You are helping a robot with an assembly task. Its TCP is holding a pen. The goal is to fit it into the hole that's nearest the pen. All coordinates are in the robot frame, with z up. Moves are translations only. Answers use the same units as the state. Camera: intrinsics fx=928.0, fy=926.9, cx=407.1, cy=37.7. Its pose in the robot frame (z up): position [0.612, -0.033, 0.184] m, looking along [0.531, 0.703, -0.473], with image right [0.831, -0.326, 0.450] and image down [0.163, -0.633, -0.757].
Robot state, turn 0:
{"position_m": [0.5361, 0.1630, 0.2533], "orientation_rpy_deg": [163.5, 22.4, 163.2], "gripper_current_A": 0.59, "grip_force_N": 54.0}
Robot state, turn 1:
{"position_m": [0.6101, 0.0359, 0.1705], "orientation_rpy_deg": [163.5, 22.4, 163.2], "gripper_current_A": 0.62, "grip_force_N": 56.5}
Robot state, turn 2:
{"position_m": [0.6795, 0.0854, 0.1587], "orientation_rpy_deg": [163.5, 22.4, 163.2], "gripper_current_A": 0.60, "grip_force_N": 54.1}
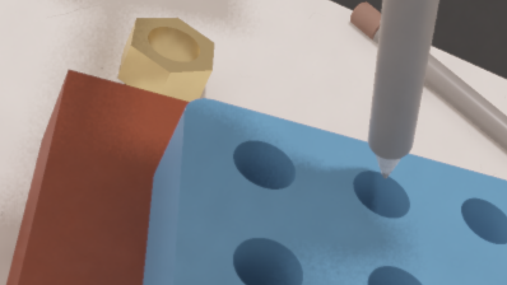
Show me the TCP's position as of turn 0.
[0.5361, 0.1630, 0.2533]
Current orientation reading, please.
[163.5, 22.4, 163.2]
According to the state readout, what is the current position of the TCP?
[0.6795, 0.0854, 0.1587]
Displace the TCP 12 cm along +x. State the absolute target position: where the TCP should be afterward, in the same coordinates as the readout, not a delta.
[0.7995, 0.0854, 0.1587]
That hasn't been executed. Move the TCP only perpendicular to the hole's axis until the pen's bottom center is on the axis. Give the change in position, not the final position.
[-0.0009, -0.0034, 0.0000]
